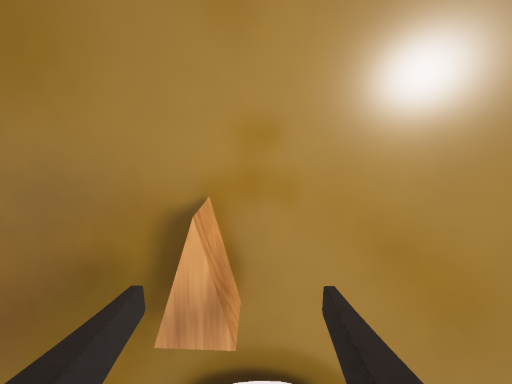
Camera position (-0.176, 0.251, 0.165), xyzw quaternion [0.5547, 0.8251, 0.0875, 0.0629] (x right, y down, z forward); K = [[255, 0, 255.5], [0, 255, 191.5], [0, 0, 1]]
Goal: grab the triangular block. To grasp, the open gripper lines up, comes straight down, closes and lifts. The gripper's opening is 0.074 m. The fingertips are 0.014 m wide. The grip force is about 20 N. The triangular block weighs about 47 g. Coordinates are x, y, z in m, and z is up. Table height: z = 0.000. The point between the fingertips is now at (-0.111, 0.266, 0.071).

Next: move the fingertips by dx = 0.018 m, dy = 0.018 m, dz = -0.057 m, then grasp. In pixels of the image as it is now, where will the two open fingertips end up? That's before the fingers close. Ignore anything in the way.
(200, 276) and (314, 276)

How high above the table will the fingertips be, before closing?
0.014 m

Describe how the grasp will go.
A finger hits the triangular block on the way in.

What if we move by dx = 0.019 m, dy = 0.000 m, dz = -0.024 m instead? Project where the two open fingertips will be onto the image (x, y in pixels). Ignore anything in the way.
(153, 300) and (295, 301)

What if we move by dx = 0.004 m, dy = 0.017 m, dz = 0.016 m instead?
(166, 349) and (371, 350)

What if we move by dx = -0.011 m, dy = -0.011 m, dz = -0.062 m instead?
(174, 218) and (290, 218)
